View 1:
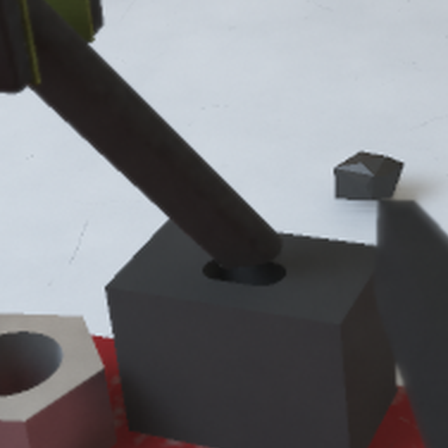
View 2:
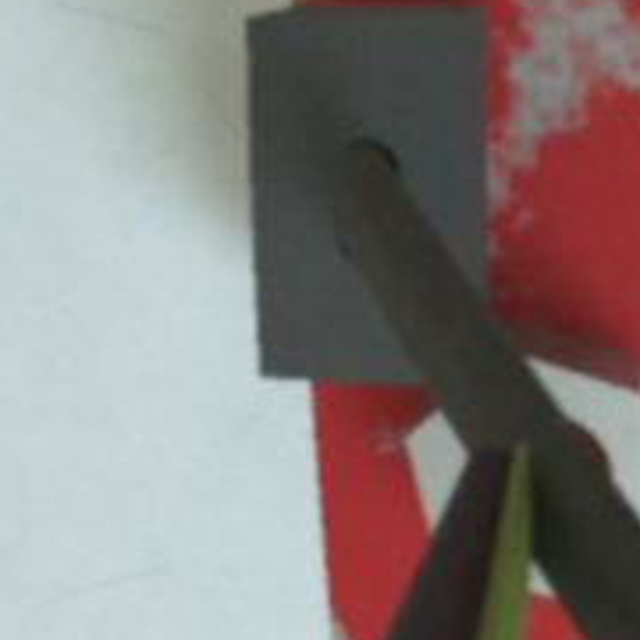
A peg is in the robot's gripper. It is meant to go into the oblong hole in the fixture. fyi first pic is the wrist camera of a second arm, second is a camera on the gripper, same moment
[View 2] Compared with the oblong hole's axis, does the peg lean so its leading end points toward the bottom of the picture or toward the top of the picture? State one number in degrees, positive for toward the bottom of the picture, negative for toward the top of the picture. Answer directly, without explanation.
-19
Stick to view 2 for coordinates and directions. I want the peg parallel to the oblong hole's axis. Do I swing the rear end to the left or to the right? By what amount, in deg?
left, 27°
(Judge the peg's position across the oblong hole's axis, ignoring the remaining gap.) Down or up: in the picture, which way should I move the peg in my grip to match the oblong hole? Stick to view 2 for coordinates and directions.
down
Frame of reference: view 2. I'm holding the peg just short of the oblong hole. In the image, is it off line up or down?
up
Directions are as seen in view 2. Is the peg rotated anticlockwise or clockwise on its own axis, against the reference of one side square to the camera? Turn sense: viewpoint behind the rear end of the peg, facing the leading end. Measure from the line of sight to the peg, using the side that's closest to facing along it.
clockwise
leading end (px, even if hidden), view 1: x=251, y=252
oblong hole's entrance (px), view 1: x=244, y=271
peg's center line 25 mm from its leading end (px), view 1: x=181, y=185
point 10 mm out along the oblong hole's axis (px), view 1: x=239, y=229
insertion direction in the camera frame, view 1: [0.10, 0.89, 0.43]
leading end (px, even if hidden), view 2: x=359, y=195
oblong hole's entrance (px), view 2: x=367, y=204
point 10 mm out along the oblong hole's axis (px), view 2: x=354, y=219
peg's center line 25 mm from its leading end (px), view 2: x=421, y=292
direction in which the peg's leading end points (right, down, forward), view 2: [-0.45, -0.47, 0.76]
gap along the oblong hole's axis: 5 mm
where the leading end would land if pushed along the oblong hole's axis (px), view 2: x=365, y=189
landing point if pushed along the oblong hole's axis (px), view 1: x=253, y=271
